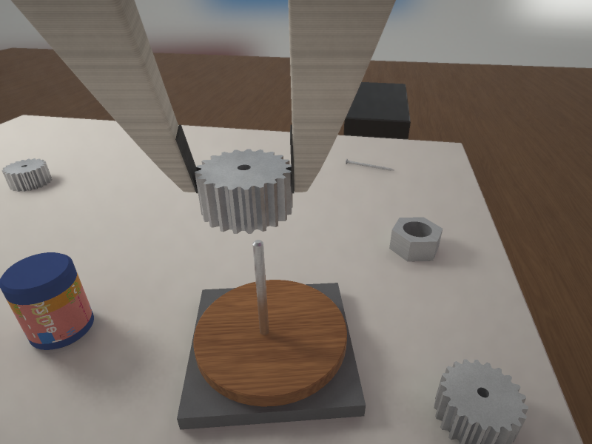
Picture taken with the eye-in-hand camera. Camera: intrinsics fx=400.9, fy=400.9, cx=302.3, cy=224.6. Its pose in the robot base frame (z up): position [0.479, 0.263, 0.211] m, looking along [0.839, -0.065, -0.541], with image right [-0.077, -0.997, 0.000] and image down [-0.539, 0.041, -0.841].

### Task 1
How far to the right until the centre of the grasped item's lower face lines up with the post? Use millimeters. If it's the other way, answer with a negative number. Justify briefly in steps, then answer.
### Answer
Bottom at [247, 208], post at [257, 241]
Gap along the axis ≈ 24.9 mm
Pushed straight on, it lands at [251, 250]
Its miss has a component of 7.3 px to the left
Scale that way ≈ 1.94 px/mm
Offset = 7.3 / 1.94 = 3.8 mm
=> 3.8

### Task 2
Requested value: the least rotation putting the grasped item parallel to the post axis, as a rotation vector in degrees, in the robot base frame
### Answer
[0, 0, 0]

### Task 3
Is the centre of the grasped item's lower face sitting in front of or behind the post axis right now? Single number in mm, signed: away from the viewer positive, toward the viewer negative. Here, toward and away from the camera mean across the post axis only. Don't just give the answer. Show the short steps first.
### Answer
Bottom at [247, 208], post at [257, 241]
Gap along the axis ≈ 24.9 mm
Pushed straight on, it lands at [251, 250]
Its miss has a component of 8.8 px toward the viewer
Scale that way ≈ 1.12 px/mm
Offset = 8.8 / 1.12 = 7.9 mm
=> -7.9

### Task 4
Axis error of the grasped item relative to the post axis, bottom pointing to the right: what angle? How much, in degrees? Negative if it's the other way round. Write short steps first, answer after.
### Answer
Bottom at [247, 208]
20 mm back along its center line: [244, 170]
If it were straight, that would be at [244, 170]
The difference has a component of 0.0 px to the left
At about 2.24 px/mm, that's 0.0 / 2.24 = 0.0 mm
Its tail end leans asin(0.0 / 20) = 0° that way
=> 0

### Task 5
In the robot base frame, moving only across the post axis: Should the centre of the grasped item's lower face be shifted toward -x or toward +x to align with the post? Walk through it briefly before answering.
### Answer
Move to the right ≈ 3.7 mm, along [0.07, -1.00, 0.00]
Move away from the viewer ≈ 7.9 mm, along [1.00, 0.07, 0.00]
x: 3.7 × 0.07 + 7.9 × 1.0 = 8.2 mm
=> +x

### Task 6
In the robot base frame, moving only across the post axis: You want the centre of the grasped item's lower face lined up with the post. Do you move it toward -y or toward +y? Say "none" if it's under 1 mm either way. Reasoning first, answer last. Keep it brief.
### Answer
Move to the right ≈ 3.7 mm, along [0.07, -1.00, 0.00]
Move away from the viewer ≈ 7.9 mm, along [1.00, 0.07, 0.00]
y: 3.7 × -1.0 + 7.9 × 0.07 = -3.1 mm
=> -y

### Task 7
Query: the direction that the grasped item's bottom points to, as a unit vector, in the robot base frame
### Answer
[0.00, 0.00, -1.00]

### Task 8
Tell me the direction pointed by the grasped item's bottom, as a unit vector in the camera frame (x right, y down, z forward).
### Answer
[0.00, 0.84, 0.54]

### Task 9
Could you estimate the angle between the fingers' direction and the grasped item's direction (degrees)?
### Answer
26

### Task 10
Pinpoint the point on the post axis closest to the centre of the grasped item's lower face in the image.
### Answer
[254, 200]
